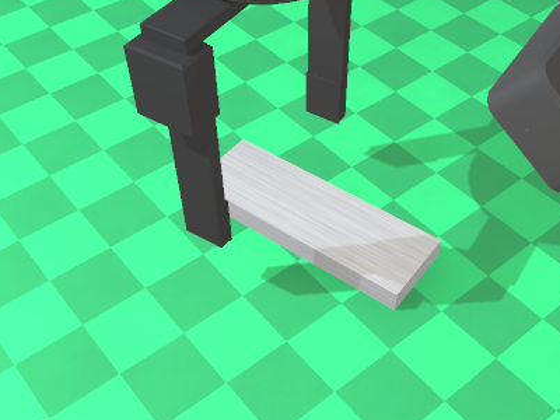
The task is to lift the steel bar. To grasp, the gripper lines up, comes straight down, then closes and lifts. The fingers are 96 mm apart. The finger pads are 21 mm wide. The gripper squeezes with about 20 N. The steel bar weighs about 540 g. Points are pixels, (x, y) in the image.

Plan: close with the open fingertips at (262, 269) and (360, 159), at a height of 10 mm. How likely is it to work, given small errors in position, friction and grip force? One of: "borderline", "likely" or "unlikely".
borderline
